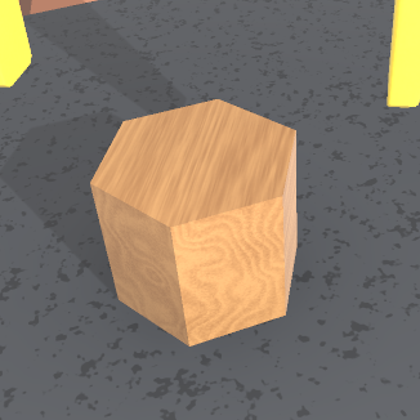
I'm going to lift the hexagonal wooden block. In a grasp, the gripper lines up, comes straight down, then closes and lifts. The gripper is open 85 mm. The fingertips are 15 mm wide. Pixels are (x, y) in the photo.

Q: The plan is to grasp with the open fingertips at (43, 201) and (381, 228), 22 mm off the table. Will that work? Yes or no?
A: Yes
